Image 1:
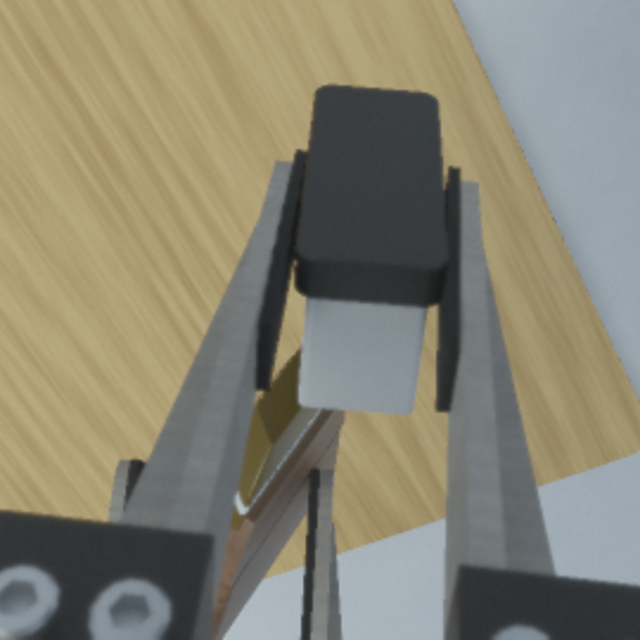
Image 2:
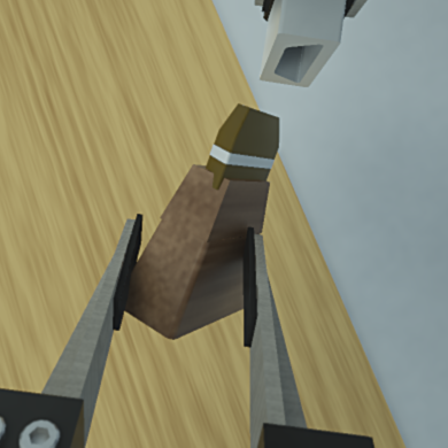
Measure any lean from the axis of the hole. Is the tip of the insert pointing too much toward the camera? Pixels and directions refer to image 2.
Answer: Yes
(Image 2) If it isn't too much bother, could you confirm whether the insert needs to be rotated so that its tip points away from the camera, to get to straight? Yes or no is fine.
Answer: Yes
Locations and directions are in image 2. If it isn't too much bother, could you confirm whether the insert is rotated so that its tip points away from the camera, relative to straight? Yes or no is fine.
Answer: No
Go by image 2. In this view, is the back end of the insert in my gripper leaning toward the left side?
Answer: Yes
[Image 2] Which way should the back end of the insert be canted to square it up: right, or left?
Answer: It should be canted right.
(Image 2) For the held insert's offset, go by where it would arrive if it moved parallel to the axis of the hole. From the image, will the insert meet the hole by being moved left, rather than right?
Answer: No
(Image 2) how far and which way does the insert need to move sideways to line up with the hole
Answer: 7.5 mm right
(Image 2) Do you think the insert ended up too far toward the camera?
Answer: Yes
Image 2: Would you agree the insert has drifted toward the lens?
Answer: Yes
